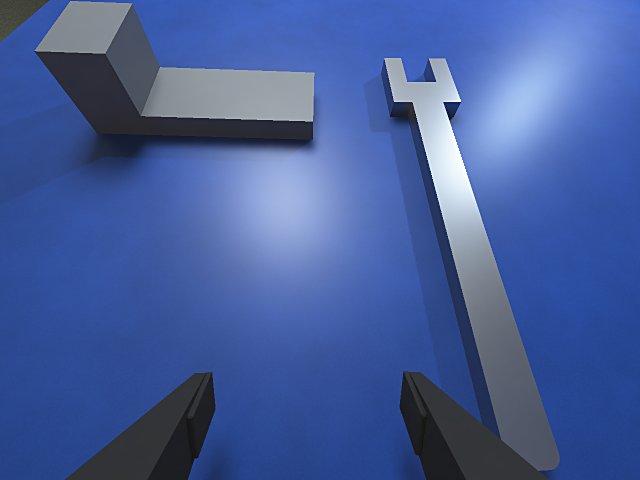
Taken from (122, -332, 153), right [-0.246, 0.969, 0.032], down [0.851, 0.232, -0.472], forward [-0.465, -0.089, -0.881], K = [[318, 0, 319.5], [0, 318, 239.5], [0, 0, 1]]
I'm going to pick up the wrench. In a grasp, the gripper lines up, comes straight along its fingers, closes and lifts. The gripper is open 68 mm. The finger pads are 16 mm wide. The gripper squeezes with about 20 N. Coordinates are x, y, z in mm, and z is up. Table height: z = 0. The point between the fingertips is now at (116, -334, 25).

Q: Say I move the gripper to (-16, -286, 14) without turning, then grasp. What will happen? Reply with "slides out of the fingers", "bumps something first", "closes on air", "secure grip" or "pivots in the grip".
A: secure grip

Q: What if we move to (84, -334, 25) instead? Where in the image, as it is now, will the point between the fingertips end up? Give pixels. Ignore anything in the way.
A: (328, 307)

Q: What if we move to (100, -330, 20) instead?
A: (327, 351)
